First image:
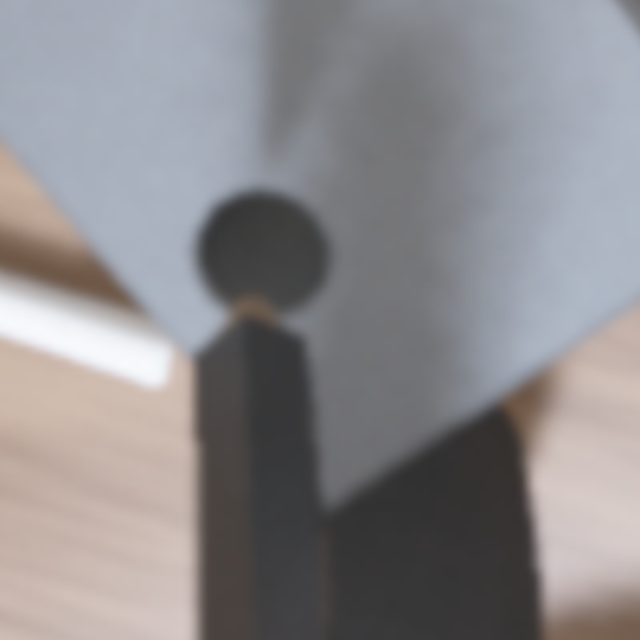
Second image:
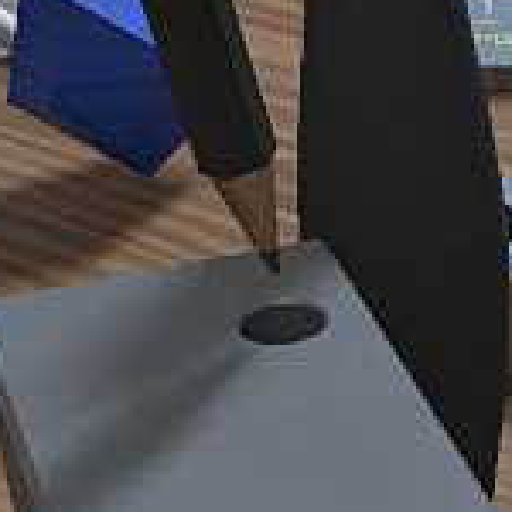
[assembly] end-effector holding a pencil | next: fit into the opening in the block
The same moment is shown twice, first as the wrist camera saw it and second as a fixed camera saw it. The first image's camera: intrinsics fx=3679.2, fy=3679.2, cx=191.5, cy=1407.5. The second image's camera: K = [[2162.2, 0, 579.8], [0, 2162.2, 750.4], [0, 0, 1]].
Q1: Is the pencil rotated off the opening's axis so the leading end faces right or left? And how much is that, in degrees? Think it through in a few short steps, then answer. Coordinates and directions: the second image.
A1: Leading end at [275, 273]
30 mm back along its center line: [192, 19]
If it were straight, that would be at [244, 10]
The difference has a component of 52.3 px left
At about 9.71 px/mm, that's 52.3 / 9.71 = 5.4 mm
Its tail end leans asin(5.4 / 30) = 10° that way, so its leading end points right
=> 10° right

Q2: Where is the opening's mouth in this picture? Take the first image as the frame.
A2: [262, 256]

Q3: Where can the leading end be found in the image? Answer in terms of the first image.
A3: [250, 295]

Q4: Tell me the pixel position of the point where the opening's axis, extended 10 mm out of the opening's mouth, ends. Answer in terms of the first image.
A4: [242, 321]

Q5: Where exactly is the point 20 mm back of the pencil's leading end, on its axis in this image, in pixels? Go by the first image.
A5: [255, 411]

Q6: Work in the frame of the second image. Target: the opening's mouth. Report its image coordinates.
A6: [282, 321]

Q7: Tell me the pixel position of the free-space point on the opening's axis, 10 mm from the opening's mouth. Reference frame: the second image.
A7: [272, 241]

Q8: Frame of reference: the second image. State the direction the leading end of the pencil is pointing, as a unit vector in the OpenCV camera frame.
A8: [0.20, 0.74, 0.65]

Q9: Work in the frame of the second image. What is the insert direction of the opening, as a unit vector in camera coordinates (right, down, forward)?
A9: [0.02, 0.77, 0.64]

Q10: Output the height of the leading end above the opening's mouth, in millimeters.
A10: 6.1

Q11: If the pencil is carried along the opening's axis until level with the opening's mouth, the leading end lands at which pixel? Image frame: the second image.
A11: [281, 321]

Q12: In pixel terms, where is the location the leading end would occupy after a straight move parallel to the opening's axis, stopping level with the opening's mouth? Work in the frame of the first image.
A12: [262, 256]

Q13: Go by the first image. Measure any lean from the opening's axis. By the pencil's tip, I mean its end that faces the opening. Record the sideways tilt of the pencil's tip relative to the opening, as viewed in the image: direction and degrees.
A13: Left, 7°

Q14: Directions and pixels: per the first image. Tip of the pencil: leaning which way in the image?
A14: Left
